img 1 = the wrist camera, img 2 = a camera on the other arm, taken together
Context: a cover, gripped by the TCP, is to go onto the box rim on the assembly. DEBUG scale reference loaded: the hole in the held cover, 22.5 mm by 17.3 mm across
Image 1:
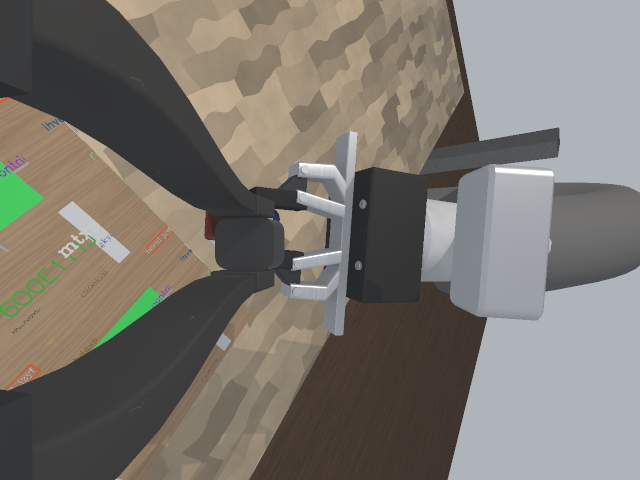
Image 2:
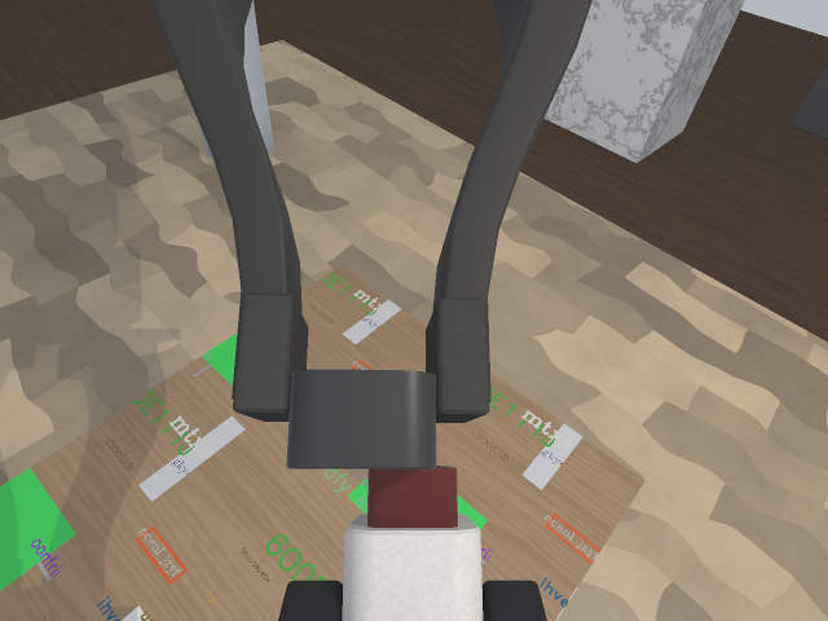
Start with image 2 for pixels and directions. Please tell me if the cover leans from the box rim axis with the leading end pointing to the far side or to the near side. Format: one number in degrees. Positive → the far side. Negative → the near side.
0

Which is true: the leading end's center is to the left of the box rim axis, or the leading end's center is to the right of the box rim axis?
Left

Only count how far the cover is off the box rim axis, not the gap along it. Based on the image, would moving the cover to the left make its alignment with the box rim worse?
Yes
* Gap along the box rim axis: 0.2 mm
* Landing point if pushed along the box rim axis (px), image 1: (257, 243)
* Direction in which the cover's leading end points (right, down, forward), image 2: [0.00, 0.97, -0.24]

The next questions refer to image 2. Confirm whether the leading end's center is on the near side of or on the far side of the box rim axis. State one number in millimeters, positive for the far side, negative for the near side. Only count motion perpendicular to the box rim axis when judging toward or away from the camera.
-16.5

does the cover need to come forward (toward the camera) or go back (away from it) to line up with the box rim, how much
back, 16.5 mm
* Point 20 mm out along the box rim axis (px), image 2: (412, 361)
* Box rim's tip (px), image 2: (412, 466)
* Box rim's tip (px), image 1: (224, 224)

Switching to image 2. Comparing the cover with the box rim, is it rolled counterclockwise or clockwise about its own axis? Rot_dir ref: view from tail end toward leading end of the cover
Counterclockwise

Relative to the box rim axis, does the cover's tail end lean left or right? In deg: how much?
0 degrees
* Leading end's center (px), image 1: (256, 243)
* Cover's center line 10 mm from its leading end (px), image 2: (364, 403)
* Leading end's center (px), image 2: (363, 467)
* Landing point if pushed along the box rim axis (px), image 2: (363, 468)
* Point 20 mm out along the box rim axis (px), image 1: (199, 221)
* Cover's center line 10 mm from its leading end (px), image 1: (247, 243)

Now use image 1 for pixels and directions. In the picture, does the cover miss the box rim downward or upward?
It misses downward in the picture.

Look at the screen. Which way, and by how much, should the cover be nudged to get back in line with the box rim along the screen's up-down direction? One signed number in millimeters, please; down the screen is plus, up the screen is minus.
-8.0 mm
